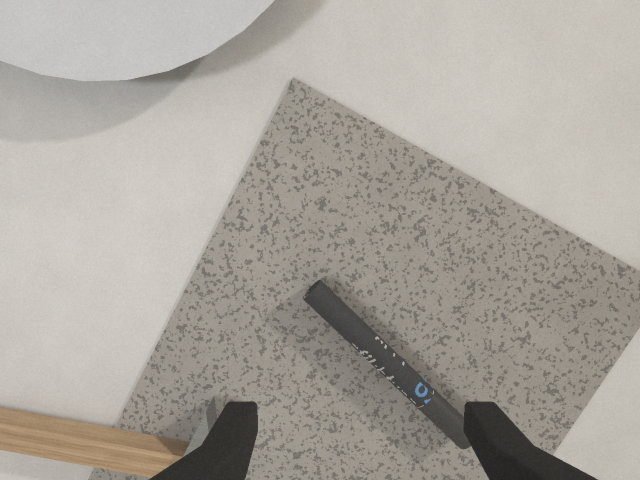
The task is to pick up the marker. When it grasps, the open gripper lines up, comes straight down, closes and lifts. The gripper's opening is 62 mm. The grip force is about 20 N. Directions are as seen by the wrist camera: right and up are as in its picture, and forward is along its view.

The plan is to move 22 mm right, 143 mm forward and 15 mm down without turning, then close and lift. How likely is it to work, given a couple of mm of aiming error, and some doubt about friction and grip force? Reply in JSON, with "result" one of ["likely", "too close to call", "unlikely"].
{"result": "too close to call"}

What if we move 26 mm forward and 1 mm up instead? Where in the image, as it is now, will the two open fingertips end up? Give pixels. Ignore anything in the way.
(268, 385) and (441, 385)

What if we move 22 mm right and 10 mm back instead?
(332, 430) and (554, 431)
